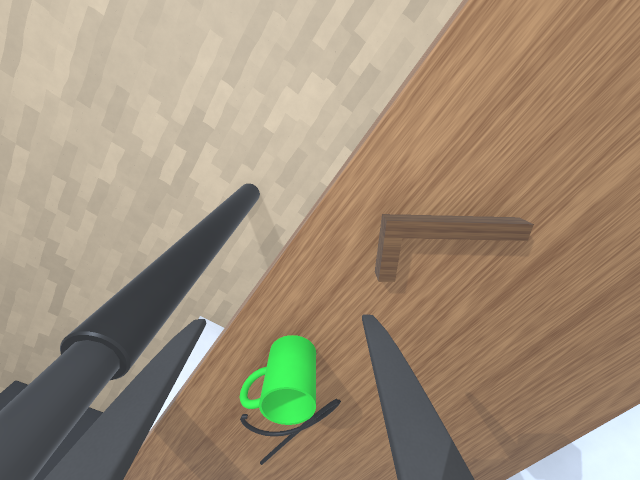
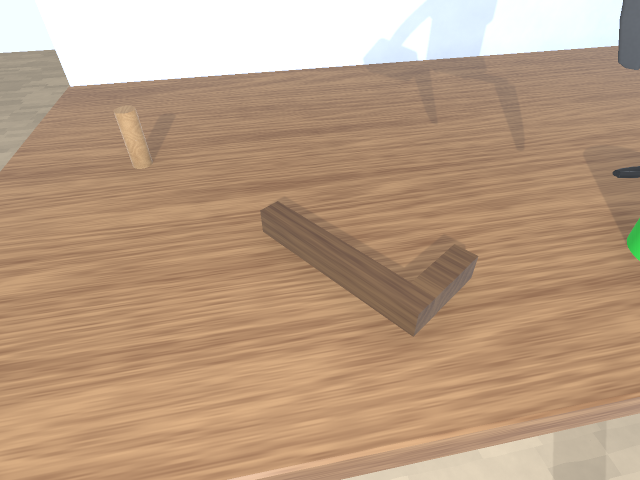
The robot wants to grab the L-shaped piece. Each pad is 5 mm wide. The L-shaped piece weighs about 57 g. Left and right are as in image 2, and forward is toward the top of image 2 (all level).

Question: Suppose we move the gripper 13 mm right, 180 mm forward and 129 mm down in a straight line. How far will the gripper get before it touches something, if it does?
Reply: All the way
